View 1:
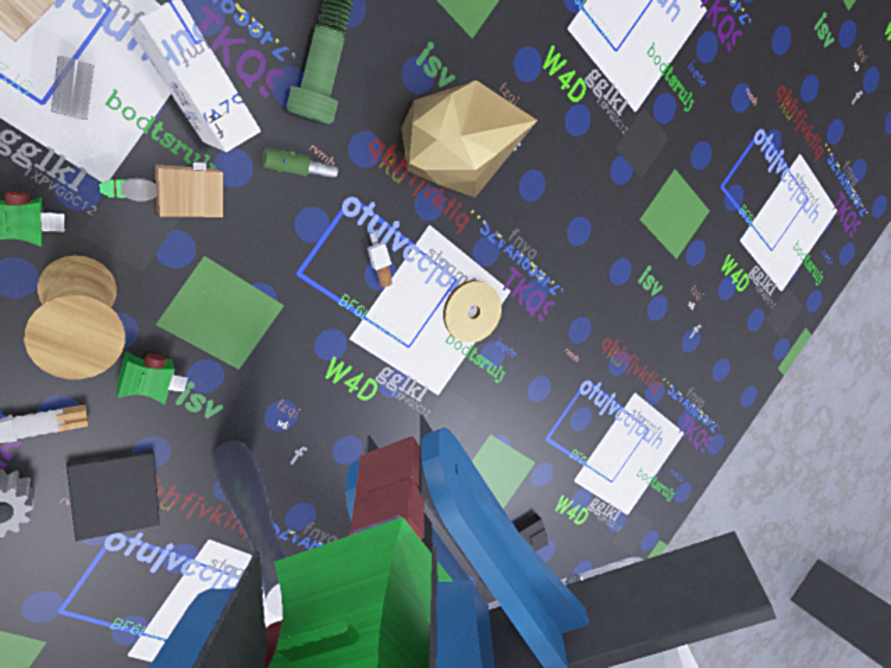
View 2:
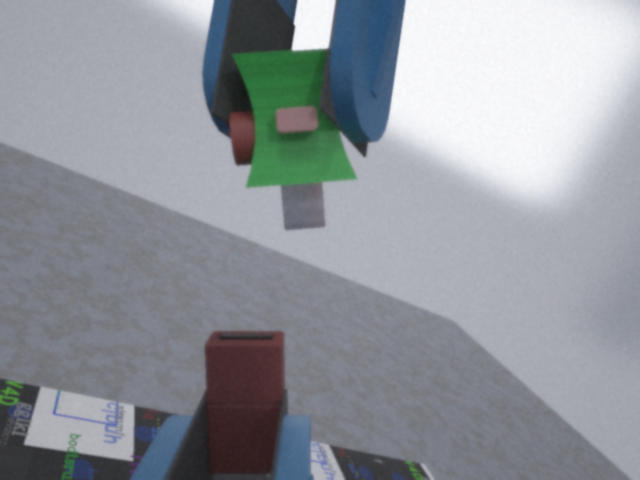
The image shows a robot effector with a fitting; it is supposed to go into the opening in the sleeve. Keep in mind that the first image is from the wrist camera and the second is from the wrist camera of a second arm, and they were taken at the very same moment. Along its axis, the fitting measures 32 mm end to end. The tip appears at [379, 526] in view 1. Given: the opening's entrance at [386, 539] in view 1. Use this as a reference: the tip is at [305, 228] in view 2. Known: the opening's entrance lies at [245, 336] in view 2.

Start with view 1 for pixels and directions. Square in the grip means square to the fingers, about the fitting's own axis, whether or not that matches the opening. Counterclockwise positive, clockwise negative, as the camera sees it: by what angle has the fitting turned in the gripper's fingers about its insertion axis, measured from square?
27°
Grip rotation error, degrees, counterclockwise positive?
+27°
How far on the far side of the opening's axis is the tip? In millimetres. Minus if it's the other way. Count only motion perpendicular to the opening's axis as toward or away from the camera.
-20
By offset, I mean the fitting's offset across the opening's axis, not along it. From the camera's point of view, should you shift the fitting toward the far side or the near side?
The far side
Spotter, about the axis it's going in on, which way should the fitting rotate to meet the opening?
Clockwise
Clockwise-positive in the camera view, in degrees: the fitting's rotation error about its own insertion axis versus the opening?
-3°
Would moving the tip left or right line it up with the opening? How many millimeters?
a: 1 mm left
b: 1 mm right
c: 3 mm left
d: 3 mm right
b
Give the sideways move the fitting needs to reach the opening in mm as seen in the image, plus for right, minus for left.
+1 mm
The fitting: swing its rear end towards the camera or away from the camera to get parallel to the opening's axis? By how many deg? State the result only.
Towards, 2°
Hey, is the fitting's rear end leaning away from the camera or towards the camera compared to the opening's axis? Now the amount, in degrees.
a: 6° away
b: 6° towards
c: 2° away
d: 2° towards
c
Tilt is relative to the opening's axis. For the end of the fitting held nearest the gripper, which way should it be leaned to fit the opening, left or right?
right
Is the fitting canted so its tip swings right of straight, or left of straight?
Right
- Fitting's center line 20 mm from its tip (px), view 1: [357, 651]
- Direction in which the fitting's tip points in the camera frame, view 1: [0.05, -0.53, 0.85]
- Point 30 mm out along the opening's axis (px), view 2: [240, 157]
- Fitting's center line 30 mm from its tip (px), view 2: [292, 72]
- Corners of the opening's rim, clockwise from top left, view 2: [220, 334], [272, 334], [271, 339], [218, 339]
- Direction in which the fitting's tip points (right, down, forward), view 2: [0.07, 0.98, 0.16]
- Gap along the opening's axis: 16 mm
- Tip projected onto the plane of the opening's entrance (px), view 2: [305, 304]
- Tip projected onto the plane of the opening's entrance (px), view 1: [385, 455]
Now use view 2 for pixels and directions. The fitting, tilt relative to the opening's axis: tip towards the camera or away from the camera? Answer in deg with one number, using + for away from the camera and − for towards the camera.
-1
